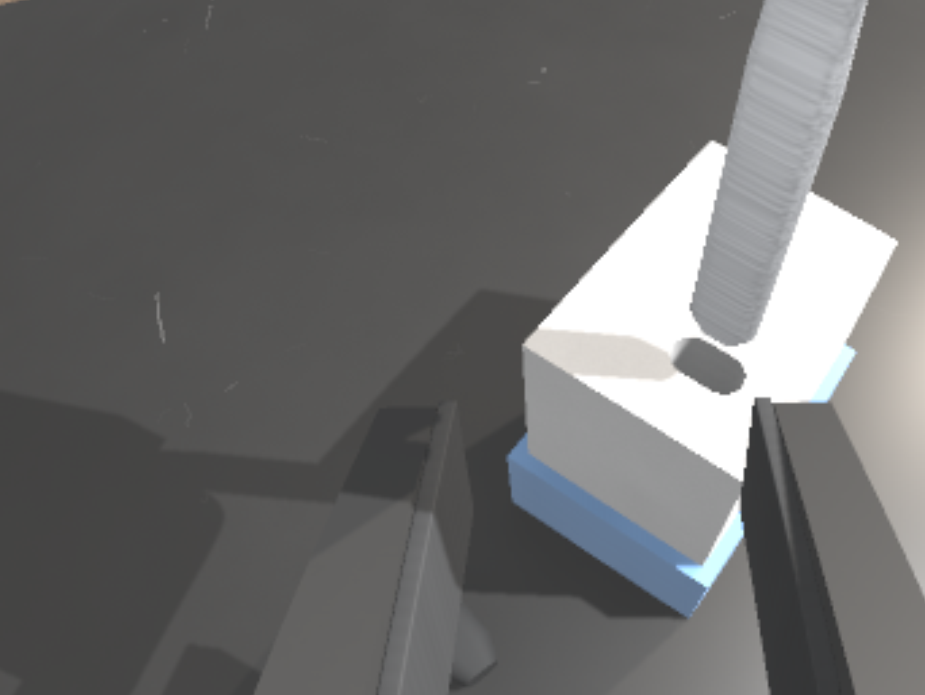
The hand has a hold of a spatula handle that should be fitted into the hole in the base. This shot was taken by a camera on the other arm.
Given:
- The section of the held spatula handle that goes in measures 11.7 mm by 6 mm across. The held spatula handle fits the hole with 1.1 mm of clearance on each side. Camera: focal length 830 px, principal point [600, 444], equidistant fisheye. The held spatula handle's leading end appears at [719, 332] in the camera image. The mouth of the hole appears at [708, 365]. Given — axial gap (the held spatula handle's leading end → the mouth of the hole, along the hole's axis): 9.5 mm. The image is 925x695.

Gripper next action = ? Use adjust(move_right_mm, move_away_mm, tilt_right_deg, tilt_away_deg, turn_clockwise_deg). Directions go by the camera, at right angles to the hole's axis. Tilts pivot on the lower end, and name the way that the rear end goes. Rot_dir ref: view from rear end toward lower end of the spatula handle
adjust(-0.3, -0.4, 0, 0, 0)
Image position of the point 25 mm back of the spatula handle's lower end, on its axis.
[750, 230]
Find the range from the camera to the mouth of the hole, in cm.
14.2 cm
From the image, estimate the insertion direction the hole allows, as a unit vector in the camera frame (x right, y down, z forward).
[-0.05, 0.45, 0.89]
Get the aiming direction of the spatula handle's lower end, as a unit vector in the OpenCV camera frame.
[-0.05, 0.45, 0.89]
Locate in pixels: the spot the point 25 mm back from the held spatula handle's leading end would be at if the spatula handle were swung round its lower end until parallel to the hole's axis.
[750, 230]
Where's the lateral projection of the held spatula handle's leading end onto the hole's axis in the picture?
[717, 333]
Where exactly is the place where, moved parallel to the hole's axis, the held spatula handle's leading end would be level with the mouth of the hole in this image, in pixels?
[710, 363]
